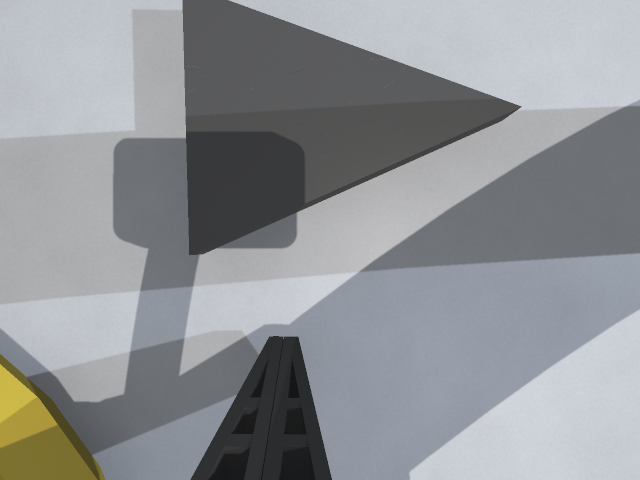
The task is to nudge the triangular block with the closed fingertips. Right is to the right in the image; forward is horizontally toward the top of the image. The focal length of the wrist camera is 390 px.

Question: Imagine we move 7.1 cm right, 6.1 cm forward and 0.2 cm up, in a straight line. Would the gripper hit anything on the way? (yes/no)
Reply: no

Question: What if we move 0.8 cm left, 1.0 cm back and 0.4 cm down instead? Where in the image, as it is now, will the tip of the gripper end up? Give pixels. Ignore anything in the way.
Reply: (260, 388)
